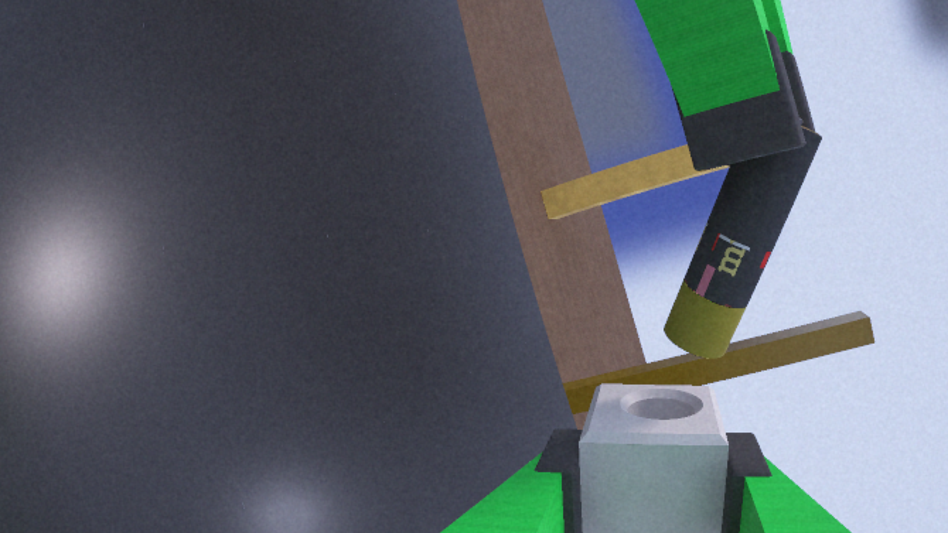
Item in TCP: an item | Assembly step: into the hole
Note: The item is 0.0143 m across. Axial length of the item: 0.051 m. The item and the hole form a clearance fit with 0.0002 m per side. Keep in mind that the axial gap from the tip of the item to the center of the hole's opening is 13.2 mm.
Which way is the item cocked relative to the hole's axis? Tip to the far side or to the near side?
far side
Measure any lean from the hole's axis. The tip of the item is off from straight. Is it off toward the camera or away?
away
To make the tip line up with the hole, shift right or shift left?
left
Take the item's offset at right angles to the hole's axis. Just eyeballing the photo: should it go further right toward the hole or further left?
It should go further left.
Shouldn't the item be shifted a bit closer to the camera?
Yes
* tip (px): [694, 340]
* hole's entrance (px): [661, 403]
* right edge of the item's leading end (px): [724, 351]
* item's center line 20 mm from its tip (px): [730, 258]
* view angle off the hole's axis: 68.2 degrees
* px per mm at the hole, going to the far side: 1.7
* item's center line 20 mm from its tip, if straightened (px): [697, 248]
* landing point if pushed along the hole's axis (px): [691, 398]
